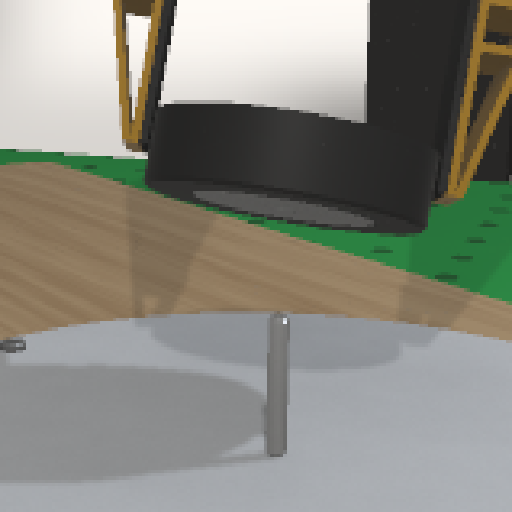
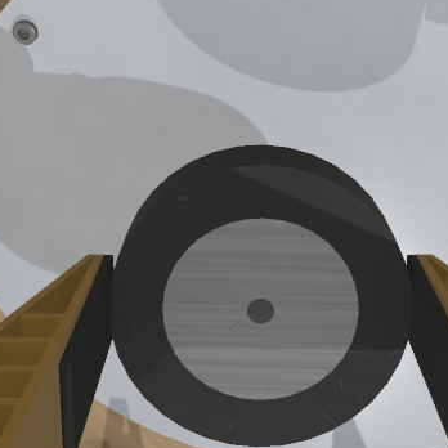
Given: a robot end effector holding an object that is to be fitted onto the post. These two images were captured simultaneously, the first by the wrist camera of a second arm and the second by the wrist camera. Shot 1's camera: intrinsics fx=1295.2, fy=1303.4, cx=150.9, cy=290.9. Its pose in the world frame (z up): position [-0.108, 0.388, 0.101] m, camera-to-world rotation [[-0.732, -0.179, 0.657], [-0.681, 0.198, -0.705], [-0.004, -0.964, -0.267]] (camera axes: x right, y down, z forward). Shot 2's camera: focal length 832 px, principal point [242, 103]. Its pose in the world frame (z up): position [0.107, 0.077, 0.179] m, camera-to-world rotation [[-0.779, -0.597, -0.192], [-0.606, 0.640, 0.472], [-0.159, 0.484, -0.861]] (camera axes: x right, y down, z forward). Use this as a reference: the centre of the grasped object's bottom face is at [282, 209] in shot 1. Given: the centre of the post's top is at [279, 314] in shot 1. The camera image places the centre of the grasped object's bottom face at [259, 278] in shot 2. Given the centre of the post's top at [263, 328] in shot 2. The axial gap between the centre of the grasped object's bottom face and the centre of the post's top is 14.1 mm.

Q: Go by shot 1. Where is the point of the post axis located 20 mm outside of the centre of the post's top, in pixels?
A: [281, 208]
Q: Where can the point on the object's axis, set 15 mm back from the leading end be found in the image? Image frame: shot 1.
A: [295, 136]
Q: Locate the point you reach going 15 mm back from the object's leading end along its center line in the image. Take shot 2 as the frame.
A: [260, 311]
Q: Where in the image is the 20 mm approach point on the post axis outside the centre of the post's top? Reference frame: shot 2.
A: [251, 393]
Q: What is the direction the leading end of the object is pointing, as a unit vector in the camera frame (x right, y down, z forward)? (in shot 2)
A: [0.00, -0.21, 0.98]
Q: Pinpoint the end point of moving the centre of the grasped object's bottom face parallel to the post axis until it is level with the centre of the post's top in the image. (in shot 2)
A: [267, 236]
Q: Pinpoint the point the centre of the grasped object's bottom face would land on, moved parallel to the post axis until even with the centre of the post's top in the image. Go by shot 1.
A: [281, 276]
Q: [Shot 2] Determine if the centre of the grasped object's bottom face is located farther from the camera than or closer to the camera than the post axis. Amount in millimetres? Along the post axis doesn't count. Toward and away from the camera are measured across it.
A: Closer, 27.5 mm
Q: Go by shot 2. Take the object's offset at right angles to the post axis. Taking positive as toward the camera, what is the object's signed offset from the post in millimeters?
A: +27.5 mm
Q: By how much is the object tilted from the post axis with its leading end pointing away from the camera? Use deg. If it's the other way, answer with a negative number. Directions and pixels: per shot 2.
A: 19
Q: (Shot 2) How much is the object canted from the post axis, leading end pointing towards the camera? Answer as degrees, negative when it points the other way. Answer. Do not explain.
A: -19
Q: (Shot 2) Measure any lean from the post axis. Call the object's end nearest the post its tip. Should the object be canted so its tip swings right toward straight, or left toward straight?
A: Right
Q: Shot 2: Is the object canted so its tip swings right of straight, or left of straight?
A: Left
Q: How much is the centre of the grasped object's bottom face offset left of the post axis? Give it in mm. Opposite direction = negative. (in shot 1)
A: -0.2
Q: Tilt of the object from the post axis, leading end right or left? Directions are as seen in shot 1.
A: Left
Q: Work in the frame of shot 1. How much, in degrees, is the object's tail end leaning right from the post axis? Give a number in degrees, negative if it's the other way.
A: 8
